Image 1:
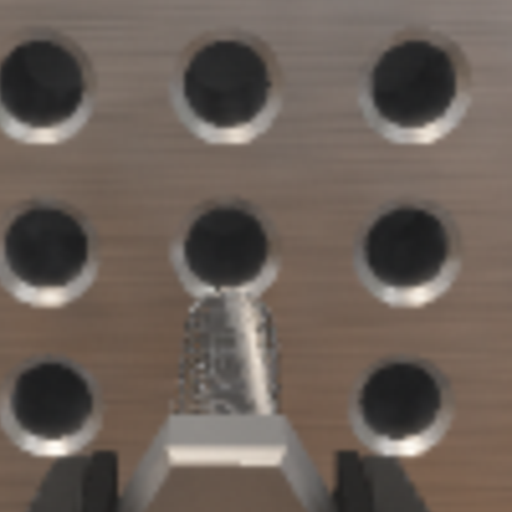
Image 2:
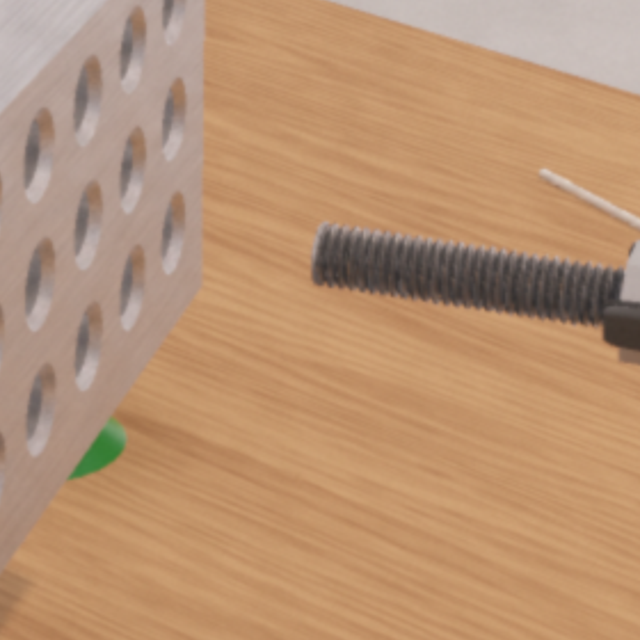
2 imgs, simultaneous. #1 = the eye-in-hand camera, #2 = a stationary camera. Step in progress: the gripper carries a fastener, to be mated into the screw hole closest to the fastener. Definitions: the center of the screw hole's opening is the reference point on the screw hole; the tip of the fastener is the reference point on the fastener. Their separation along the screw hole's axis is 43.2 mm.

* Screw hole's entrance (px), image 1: (226, 251)
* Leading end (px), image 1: (230, 331)
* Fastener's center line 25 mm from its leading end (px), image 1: (228, 397)
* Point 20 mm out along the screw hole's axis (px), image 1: (227, 285)
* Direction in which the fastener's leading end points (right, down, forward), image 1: [0.02, -0.39, 0.92]
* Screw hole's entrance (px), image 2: (88, 224)
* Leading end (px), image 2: (318, 253)
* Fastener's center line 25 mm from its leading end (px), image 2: (454, 274)
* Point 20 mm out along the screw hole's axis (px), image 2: (194, 237)
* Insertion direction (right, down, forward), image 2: [-0.97, -0.10, 0.23]
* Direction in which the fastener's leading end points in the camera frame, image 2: [-0.96, -0.13, 0.24]
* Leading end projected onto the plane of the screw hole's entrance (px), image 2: (88, 225)
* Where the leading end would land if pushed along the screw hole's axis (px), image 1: (226, 252)
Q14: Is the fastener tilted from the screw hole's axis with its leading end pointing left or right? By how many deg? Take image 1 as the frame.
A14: 1° right
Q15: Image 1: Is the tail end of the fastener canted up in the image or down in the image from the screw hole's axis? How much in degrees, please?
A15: 1° down
